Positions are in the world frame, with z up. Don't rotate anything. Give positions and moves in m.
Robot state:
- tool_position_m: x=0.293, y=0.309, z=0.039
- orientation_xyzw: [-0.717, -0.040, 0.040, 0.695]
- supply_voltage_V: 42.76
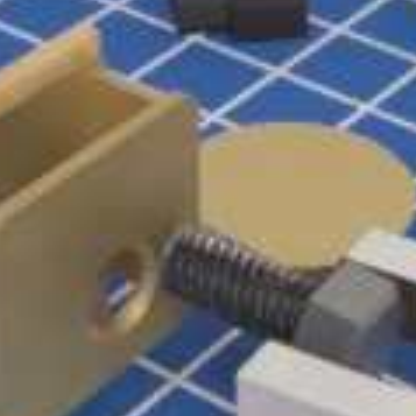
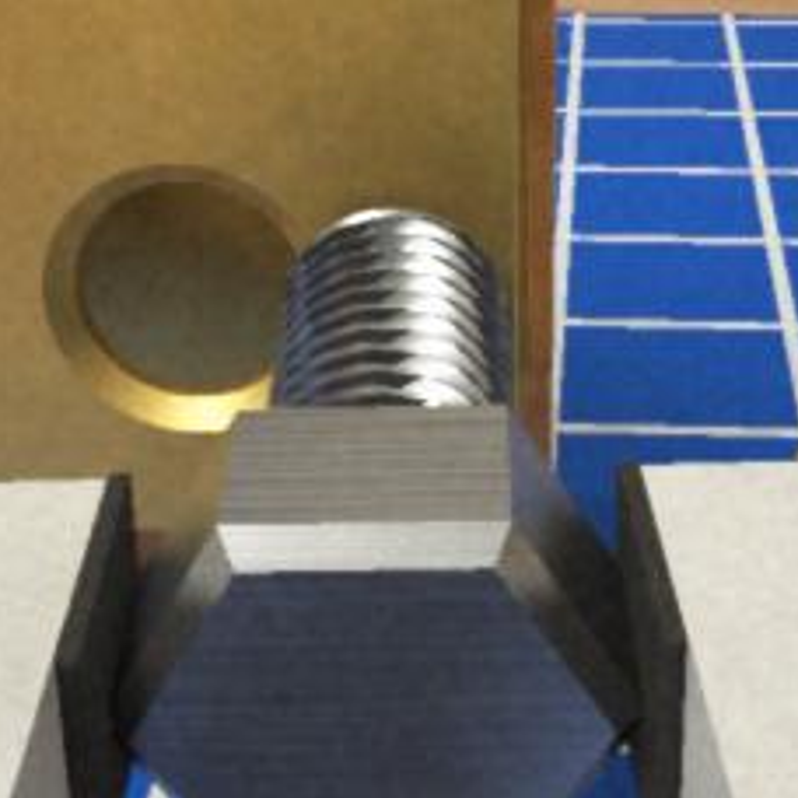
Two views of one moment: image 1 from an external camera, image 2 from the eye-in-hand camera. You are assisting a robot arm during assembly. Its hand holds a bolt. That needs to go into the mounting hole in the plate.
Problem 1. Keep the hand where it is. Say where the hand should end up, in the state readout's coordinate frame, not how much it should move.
x=0.293, y=0.309, z=0.039
